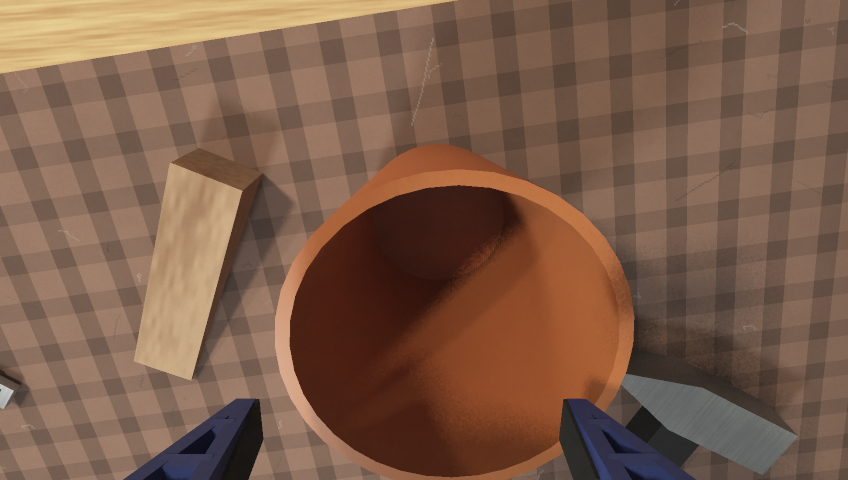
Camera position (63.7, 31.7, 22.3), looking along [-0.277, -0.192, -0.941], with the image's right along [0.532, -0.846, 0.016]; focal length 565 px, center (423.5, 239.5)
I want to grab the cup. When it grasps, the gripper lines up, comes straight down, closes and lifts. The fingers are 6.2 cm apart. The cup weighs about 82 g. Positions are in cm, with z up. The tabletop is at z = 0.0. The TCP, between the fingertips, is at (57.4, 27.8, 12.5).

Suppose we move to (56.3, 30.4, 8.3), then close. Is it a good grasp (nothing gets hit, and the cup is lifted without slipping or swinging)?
Yes

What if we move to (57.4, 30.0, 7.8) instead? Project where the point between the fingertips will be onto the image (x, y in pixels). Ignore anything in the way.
(348, 279)

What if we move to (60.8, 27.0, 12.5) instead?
(542, 312)

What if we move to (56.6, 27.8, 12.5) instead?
(393, 444)
